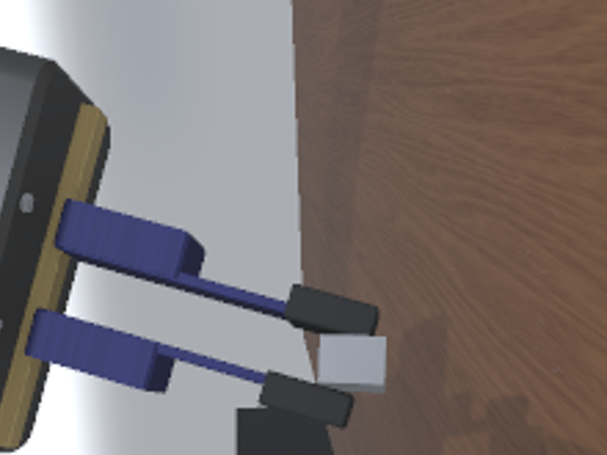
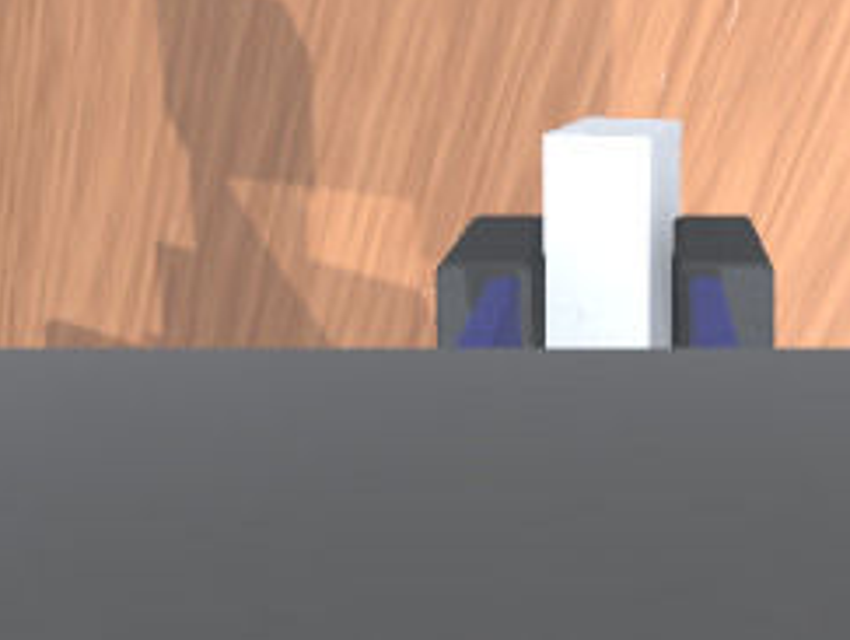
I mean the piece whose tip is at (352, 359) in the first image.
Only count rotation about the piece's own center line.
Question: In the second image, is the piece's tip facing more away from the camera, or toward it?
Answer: away
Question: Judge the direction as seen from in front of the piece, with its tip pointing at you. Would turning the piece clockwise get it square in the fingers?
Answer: yes
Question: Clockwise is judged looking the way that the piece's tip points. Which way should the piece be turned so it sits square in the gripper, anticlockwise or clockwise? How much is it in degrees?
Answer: anticlockwise, 14.1°
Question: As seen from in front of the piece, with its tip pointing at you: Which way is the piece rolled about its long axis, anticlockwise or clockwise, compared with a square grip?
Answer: anticlockwise
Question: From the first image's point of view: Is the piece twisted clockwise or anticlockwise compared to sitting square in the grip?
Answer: anticlockwise
